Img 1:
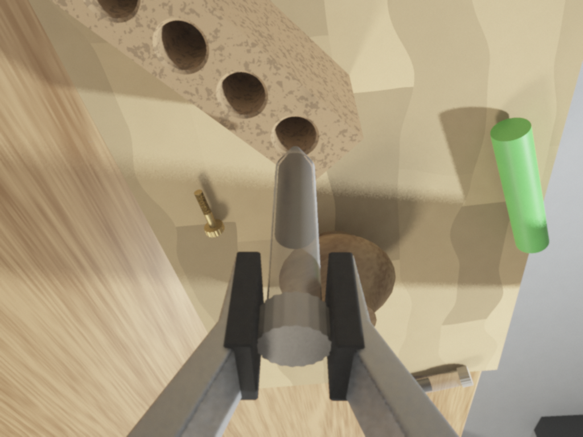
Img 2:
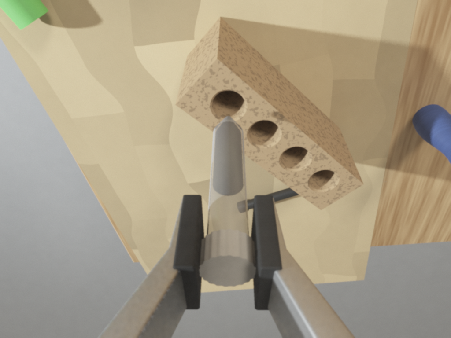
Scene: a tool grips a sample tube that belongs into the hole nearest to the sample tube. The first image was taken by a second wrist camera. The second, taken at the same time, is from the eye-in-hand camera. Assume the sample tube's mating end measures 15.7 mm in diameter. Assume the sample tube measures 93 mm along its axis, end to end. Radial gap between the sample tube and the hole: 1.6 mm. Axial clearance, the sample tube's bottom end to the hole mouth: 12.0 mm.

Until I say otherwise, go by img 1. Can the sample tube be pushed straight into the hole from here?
Yes. It's lined up and straight, so slide it straight in.

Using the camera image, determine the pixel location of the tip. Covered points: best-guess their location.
(295, 150)

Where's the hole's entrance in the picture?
(295, 136)

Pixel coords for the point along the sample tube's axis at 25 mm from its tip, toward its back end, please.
(294, 186)

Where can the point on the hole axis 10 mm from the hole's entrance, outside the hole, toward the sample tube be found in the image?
(295, 149)

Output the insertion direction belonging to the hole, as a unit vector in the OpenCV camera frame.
[0.01, -0.66, 0.75]

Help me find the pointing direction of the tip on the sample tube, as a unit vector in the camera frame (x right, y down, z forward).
[0.01, -0.66, 0.75]

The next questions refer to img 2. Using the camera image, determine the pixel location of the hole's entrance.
(228, 106)

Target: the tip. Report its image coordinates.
(228, 119)

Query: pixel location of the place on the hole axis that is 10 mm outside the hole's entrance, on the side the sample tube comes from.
(228, 115)

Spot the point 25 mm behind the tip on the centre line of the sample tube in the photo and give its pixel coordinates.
(228, 147)

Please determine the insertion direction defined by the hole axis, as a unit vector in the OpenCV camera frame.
[0.01, -0.66, 0.75]

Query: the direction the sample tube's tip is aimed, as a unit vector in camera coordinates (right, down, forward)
[0.01, -0.66, 0.75]

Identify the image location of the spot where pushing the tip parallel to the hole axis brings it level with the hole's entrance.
(228, 107)

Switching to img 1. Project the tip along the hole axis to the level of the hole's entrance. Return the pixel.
(295, 135)
